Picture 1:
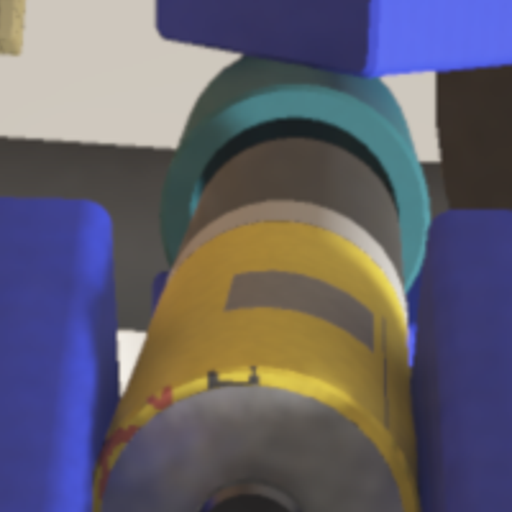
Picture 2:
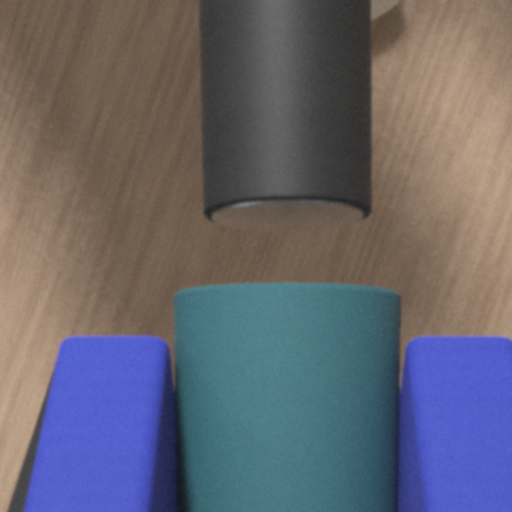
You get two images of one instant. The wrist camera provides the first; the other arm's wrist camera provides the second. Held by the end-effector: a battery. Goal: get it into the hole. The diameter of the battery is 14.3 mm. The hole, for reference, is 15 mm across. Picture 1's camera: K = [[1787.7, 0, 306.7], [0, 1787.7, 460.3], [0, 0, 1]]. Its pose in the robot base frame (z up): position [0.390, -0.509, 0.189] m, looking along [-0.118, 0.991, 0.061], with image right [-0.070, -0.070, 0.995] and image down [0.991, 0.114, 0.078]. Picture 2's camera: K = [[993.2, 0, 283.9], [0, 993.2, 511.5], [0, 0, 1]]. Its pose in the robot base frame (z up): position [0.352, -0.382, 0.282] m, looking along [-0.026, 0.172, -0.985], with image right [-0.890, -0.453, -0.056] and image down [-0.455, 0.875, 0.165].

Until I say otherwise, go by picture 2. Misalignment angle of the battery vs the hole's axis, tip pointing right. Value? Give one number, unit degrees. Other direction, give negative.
1
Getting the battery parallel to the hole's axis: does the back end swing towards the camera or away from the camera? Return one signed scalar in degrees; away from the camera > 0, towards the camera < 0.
-2
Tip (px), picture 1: [296, 241]
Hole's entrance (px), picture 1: [294, 221]
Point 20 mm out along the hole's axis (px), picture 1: [291, 294]
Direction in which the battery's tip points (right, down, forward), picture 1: [0.03, -0.36, 0.93]
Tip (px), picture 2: [287, 218]
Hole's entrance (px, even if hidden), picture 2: [287, 293]
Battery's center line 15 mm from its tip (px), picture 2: [285, 33]
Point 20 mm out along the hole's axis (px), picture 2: [287, 47]
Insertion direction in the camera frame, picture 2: [0.00, 0.99, 0.13]
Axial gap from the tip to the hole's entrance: 6.2 mm
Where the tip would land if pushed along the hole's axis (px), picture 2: [287, 292]
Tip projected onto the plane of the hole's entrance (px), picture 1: [296, 221]
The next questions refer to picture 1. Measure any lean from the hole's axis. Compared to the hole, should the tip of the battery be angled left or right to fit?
Left.
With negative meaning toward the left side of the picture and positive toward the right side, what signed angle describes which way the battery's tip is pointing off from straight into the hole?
+2°
